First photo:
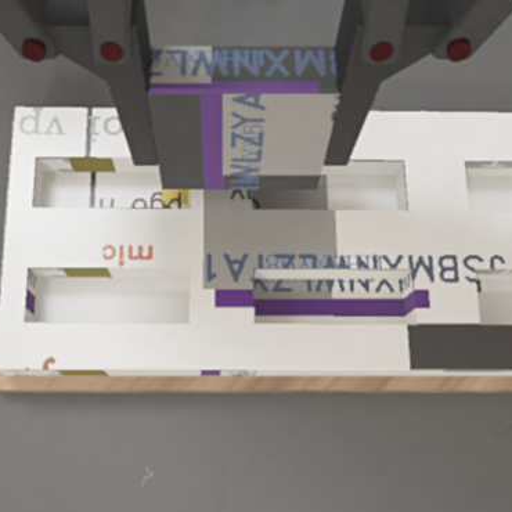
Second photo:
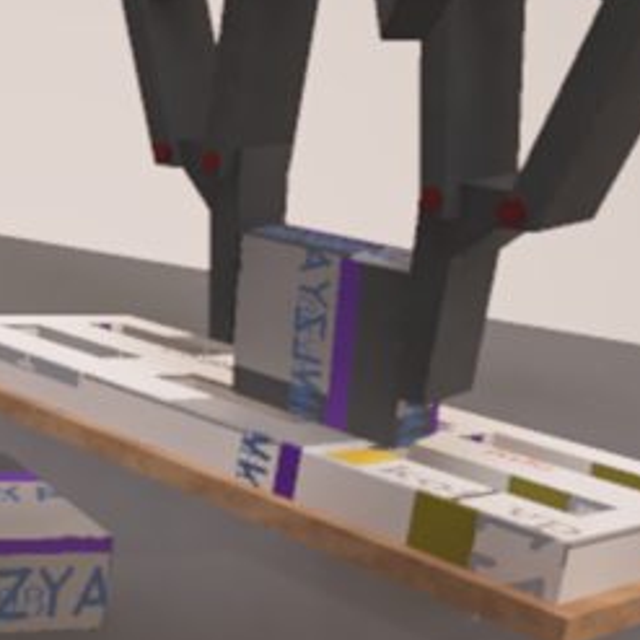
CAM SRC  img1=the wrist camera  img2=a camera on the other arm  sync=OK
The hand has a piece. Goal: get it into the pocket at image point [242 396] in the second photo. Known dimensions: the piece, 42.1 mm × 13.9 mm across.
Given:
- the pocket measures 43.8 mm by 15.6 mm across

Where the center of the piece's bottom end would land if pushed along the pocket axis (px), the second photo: [326, 427]
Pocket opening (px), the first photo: [329, 184]
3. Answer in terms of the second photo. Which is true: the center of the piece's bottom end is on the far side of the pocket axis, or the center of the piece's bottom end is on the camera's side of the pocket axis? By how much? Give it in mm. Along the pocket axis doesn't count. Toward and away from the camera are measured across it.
Camera's side, 17.7 mm
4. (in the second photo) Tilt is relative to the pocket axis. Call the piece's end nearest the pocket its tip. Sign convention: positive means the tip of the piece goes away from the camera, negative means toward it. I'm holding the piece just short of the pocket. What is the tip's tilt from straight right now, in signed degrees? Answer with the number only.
8
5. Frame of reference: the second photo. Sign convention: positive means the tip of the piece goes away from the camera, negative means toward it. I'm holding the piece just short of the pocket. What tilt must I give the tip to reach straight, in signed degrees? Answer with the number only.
-8
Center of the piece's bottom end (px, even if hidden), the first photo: [239, 170]
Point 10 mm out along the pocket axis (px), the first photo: [337, 166]
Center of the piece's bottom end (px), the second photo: [328, 414]
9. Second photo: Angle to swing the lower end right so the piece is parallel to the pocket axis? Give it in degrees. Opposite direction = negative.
-5
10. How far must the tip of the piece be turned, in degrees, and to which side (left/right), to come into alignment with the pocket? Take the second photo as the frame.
5 degrees, left
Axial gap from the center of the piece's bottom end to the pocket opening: 2.8 mm
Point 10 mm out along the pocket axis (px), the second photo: [249, 353]
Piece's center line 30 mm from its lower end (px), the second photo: [341, 274]
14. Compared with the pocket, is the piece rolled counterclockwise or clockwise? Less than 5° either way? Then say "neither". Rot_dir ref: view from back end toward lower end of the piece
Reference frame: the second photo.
neither
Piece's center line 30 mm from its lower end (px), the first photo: [242, 88]
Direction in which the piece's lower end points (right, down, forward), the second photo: [0.00, 0.95, 0.33]
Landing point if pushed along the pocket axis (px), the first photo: [238, 175]
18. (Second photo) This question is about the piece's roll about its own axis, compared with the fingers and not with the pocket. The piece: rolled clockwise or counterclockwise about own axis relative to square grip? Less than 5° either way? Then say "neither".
neither
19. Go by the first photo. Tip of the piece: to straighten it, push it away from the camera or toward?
Away
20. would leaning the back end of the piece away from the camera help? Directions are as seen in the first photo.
no
